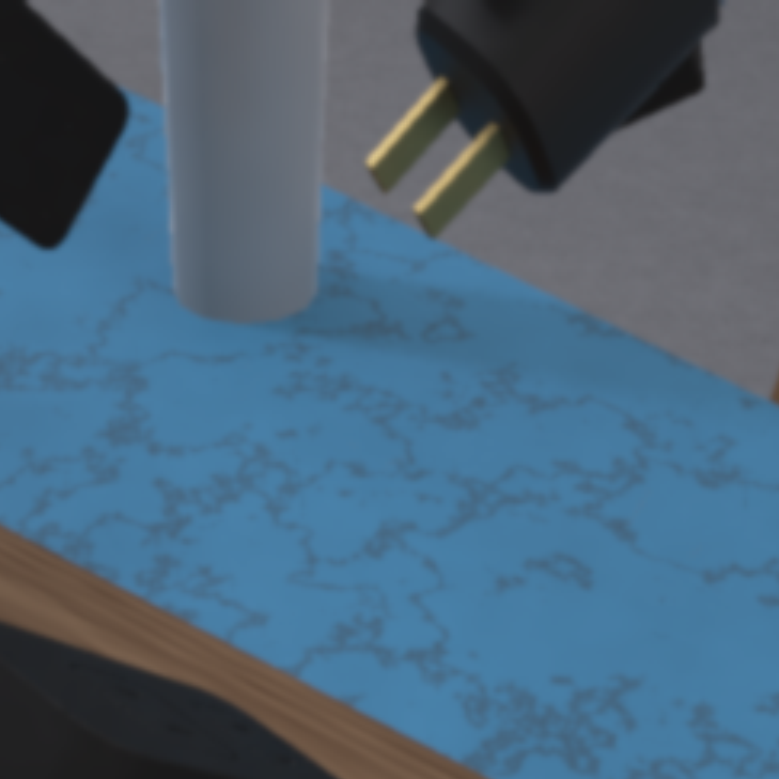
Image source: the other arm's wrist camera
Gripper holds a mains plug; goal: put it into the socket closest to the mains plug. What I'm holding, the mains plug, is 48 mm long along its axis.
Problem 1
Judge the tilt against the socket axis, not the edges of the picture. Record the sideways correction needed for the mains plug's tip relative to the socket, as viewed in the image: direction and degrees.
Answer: Right, 16°
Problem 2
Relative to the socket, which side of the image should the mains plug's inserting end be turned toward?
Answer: Right
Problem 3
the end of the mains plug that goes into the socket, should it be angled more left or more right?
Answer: right
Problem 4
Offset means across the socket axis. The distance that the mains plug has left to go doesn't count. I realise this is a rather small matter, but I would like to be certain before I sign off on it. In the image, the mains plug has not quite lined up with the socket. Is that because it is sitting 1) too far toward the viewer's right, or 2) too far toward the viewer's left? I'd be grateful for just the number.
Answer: 2
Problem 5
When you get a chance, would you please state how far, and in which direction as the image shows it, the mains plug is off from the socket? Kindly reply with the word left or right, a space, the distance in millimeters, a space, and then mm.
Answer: left 3.1 mm
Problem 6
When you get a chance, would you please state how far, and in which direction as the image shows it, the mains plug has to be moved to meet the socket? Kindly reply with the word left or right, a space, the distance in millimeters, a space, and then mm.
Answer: right 3.1 mm
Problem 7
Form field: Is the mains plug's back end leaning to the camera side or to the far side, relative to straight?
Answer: The back end leans 4° to the camera side.
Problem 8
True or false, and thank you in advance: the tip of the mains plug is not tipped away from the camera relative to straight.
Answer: False
